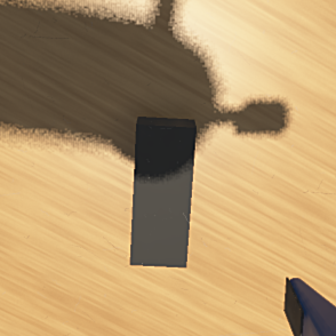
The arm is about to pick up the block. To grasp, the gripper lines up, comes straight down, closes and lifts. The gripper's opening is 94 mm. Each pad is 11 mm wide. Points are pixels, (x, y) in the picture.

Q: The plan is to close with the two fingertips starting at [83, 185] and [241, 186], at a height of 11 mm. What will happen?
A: It's held firmly, and lifts cleanly.
